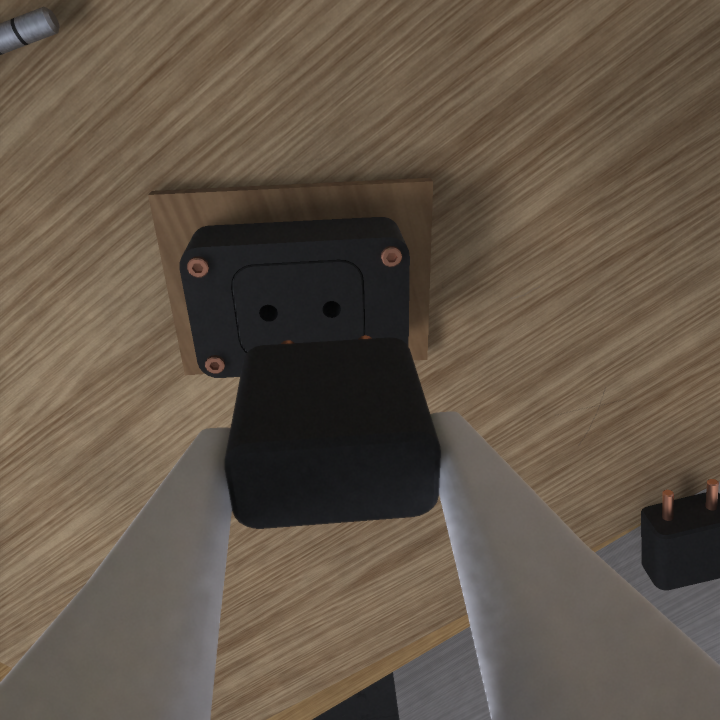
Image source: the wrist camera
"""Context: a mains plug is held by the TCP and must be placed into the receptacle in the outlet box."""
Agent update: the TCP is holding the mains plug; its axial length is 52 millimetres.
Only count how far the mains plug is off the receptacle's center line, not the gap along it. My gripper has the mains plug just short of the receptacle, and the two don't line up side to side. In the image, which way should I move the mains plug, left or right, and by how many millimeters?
Left, 7.0 mm

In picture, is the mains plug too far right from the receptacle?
Yes

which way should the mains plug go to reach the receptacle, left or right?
left

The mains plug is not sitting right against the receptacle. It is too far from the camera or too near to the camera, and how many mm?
Too near to the camera, by 6.4 mm.
